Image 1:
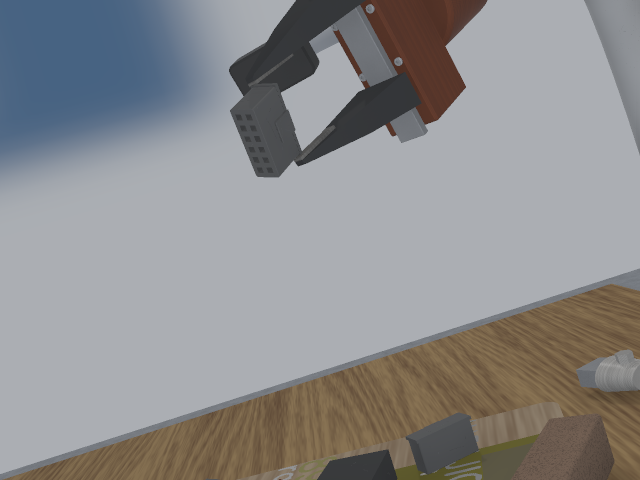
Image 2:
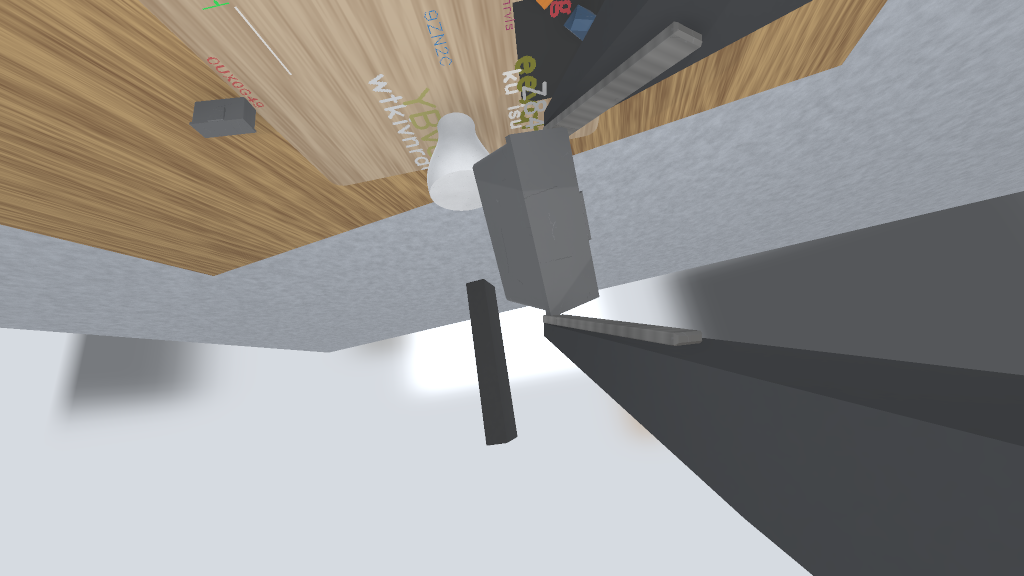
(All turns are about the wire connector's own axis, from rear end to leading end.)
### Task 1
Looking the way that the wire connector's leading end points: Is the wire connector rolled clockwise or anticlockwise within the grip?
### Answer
anticlockwise
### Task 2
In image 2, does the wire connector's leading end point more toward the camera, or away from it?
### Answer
away
